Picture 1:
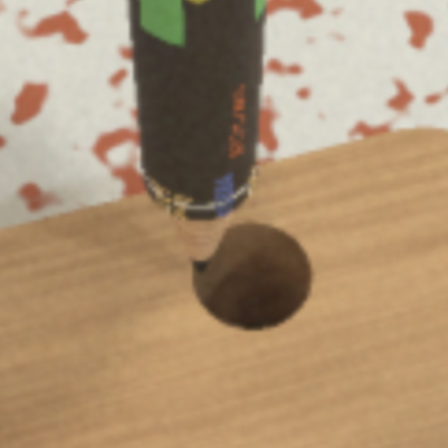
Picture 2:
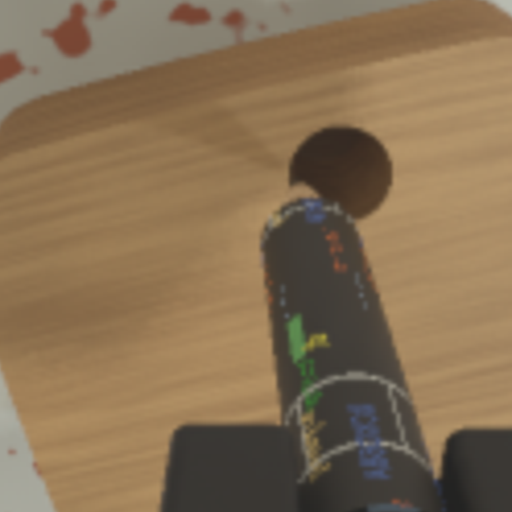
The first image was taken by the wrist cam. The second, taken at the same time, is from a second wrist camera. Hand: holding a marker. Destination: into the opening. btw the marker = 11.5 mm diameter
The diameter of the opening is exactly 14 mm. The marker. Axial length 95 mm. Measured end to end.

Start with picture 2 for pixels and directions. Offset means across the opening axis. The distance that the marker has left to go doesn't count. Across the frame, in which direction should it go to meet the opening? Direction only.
right

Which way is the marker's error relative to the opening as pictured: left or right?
Left
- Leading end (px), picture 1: (200, 269)
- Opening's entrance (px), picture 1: (252, 275)
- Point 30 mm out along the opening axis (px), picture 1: (260, 140)
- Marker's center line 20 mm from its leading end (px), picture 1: (199, 182)
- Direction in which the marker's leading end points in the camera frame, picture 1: [0.01, 0.39, 0.92]
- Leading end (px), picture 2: (296, 182)
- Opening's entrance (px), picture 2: (340, 175)
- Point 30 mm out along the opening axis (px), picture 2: (367, 259)
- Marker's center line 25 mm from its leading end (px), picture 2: (312, 252)
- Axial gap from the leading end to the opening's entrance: 0.0024 m
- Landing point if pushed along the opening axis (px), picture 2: (295, 176)
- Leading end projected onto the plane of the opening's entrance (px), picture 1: (200, 278)

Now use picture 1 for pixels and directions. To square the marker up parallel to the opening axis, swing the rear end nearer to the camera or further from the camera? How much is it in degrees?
0°
